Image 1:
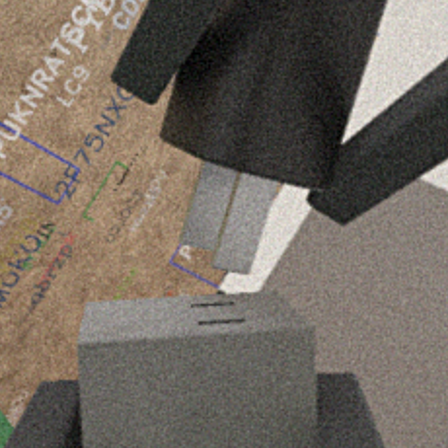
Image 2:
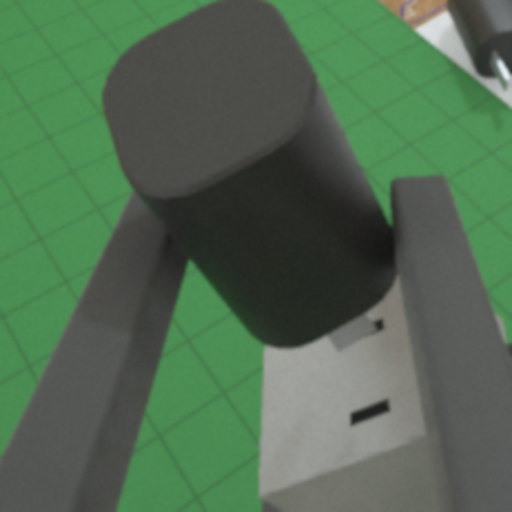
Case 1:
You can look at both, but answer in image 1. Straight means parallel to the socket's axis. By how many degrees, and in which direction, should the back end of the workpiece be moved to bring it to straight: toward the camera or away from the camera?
3.5°, away from the camera

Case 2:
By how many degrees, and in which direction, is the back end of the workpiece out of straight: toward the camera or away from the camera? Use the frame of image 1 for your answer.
3.5°, toward the camera

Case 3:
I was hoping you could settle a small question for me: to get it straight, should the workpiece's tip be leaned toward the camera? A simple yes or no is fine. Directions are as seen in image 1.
Yes

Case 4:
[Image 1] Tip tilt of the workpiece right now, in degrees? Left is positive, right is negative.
+19.0°

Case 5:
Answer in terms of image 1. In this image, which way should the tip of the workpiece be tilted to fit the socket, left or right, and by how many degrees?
Right, 19.0 degrees

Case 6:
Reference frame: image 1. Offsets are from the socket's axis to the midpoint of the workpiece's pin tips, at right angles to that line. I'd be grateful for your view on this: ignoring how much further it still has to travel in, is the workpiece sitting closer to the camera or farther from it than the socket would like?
farther
